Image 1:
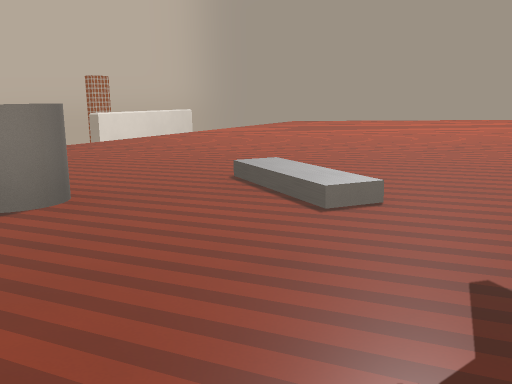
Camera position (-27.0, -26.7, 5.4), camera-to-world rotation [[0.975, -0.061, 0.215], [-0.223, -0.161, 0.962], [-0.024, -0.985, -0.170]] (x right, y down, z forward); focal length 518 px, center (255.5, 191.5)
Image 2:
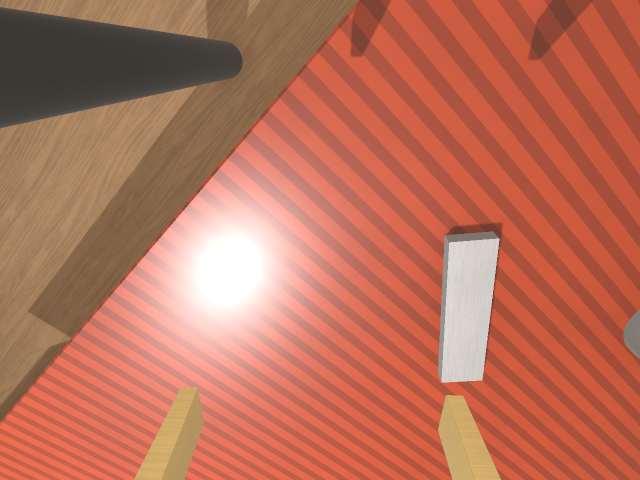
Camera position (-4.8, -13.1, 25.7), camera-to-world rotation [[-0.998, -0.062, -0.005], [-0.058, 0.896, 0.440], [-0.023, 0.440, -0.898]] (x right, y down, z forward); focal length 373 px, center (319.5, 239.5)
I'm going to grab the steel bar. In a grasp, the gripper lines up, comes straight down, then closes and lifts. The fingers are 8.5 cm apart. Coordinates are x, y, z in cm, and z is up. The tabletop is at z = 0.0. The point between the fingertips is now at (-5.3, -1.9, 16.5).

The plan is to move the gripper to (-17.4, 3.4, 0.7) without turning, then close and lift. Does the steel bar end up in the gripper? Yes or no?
Yes

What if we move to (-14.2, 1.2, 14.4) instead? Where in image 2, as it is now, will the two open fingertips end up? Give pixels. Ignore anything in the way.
(423, 428) and (617, 434)

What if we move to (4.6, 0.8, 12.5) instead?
(25, 364) and (201, 369)
